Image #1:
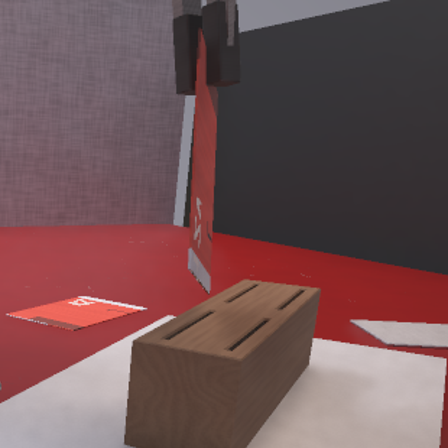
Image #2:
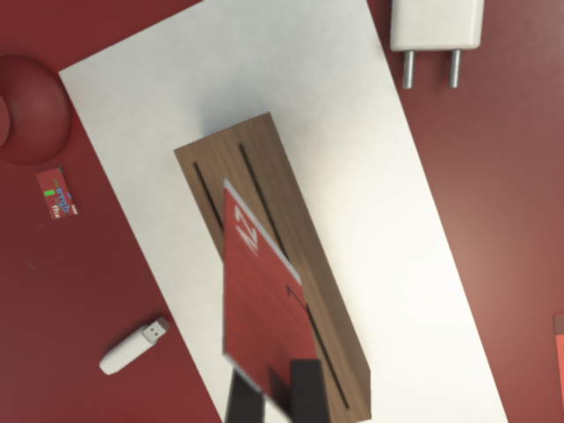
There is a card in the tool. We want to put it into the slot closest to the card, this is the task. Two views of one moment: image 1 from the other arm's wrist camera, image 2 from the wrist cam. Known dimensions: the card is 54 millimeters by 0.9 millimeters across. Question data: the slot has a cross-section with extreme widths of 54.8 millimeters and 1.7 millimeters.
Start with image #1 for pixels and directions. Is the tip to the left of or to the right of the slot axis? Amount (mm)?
right, 1.6 mm
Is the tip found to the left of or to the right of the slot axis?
right
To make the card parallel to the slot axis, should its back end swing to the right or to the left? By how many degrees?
right, 4 degrees
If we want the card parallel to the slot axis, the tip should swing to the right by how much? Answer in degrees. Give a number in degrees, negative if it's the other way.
-4
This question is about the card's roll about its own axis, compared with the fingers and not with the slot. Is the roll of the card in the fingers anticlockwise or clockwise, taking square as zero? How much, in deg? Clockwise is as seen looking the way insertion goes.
anticlockwise, 31 degrees
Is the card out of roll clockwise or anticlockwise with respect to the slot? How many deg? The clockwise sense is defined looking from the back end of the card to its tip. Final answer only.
anticlockwise, 9 degrees
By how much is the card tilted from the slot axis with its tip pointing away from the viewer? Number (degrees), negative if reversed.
-20
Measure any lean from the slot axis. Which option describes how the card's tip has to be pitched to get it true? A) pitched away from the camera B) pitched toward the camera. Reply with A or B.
A
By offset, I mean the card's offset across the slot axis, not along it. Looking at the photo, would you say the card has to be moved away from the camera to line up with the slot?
No
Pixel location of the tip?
[199, 283]
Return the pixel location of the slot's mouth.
[191, 323]
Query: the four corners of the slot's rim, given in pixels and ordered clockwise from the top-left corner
[163, 338], [210, 310], [214, 310], [168, 338]
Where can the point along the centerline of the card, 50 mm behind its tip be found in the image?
[205, 154]
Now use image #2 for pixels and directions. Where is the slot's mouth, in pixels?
[264, 206]
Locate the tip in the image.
[264, 230]
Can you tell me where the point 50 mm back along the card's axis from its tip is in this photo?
[275, 317]
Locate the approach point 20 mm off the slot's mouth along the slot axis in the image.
[253, 219]
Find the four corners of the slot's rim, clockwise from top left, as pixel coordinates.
[238, 147], [241, 145], [289, 262], [285, 263]
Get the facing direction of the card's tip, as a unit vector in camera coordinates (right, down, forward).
[-0.09, -0.48, 0.87]
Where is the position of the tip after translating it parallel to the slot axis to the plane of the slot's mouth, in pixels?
[271, 220]
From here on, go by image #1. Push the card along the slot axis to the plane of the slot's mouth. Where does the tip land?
[195, 319]
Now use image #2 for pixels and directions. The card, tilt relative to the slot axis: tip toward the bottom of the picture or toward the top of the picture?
up
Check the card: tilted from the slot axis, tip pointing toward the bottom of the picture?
no
